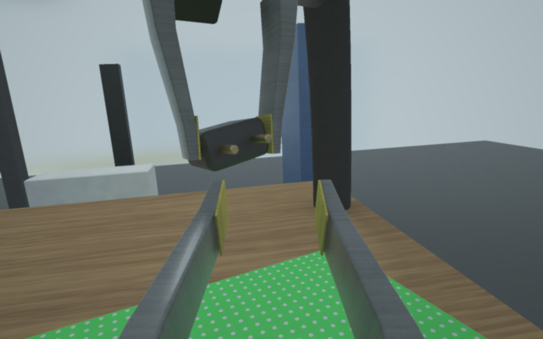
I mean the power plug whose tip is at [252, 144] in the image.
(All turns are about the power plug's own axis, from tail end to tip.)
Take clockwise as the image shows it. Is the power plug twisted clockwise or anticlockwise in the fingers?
Anticlockwise

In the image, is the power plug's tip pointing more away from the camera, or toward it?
Toward

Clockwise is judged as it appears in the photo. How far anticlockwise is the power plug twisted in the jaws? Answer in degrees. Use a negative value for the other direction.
13

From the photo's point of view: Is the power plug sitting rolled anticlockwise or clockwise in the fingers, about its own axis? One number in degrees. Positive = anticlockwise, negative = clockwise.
13
